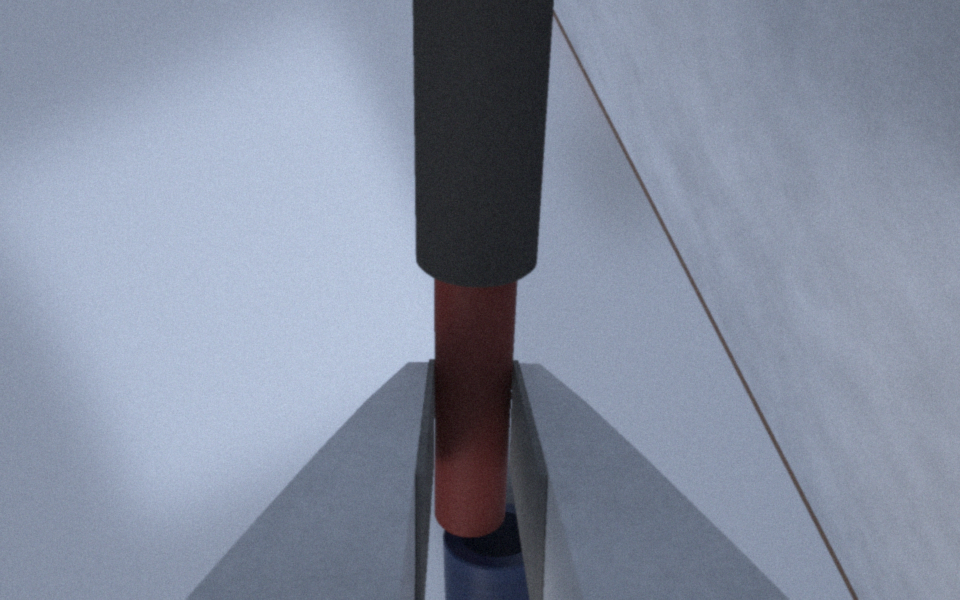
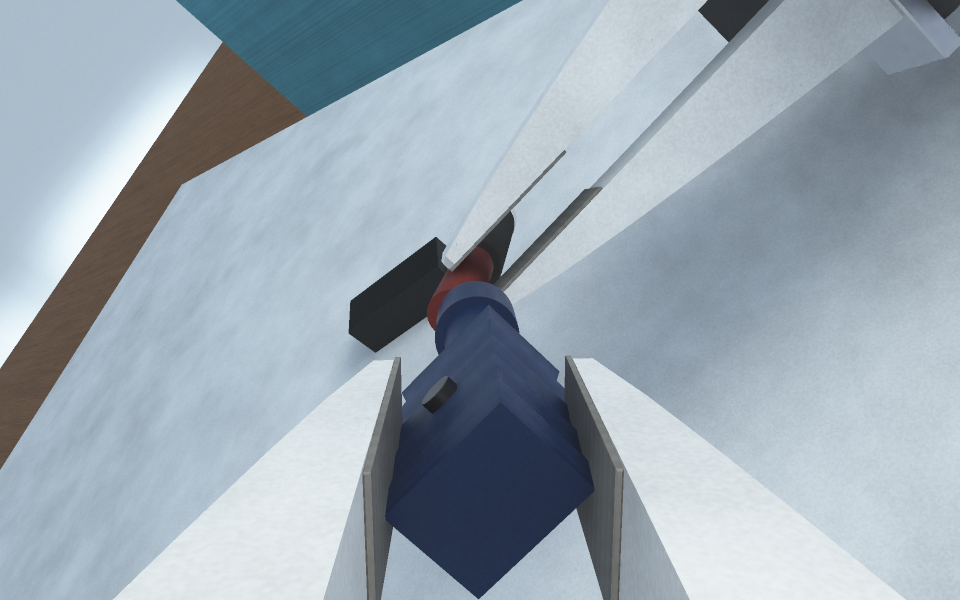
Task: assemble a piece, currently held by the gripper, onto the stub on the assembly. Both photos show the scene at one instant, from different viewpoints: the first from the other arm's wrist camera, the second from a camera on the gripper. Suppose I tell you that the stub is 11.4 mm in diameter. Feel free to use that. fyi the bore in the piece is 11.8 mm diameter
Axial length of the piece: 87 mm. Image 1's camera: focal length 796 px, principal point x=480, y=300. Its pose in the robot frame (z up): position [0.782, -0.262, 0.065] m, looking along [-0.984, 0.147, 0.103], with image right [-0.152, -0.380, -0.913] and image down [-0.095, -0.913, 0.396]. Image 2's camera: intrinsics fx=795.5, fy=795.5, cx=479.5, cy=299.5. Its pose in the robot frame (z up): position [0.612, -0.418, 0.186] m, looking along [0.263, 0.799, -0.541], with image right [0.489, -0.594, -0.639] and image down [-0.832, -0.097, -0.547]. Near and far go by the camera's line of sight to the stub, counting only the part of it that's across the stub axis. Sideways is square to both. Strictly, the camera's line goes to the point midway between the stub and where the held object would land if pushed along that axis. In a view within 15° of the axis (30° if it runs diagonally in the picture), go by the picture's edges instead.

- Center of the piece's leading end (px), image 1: x=497, y=533
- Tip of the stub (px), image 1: x=469, y=511
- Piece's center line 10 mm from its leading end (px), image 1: x=497, y=585
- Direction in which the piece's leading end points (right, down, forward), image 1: [-0.01, -0.94, -0.34]
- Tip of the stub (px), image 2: x=452, y=314
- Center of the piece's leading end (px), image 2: x=475, y=318
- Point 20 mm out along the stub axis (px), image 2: x=438, y=344
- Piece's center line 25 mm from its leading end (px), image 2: x=478, y=350
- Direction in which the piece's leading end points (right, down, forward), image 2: [-0.02, -0.22, 0.98]
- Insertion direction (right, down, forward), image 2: [0.10, -0.28, 0.95]
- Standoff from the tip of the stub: 1.3 mm
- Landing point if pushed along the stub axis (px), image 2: x=476, y=317
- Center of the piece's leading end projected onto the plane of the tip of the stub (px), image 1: x=497, y=527
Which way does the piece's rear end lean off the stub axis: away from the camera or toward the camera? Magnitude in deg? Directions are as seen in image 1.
Toward, 8 degrees
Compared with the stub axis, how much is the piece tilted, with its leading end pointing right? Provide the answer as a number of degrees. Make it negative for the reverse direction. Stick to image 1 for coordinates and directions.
-3
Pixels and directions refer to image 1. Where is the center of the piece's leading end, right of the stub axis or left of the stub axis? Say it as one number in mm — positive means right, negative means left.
4.5
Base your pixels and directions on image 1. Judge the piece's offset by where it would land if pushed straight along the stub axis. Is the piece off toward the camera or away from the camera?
toward the camera
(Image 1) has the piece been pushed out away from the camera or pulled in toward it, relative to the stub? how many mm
pulled in toward the camera, 3.2 mm
